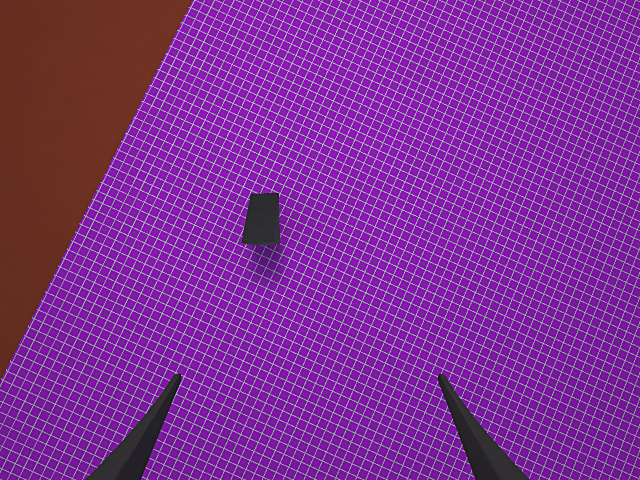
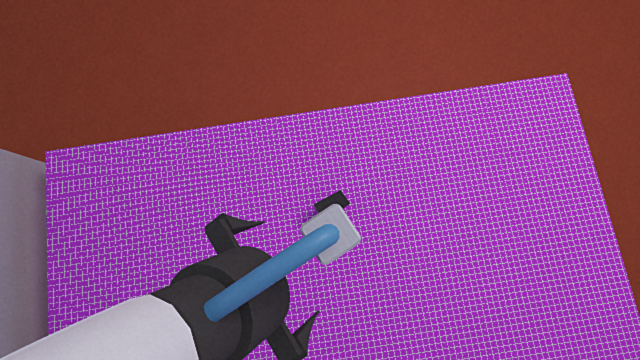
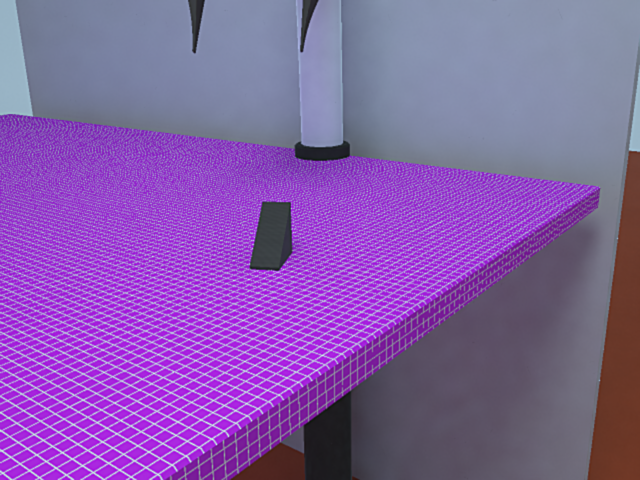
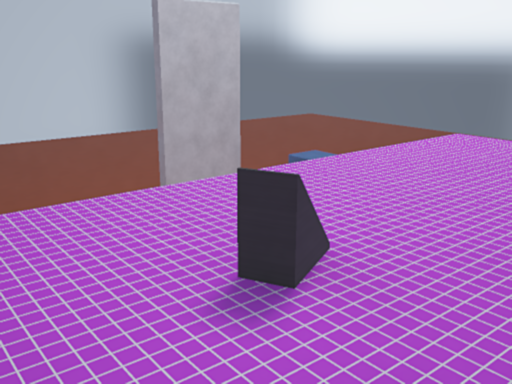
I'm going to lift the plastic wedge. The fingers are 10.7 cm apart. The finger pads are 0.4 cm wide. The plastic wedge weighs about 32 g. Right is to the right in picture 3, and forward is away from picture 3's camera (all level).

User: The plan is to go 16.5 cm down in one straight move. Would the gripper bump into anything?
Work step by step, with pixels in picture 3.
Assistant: Path of the gripper's tip: (246, 52) to (255, 216)
Height above the table: 17.9 cm to 1.4 cm
Nothing is in the way.
Answer: No.
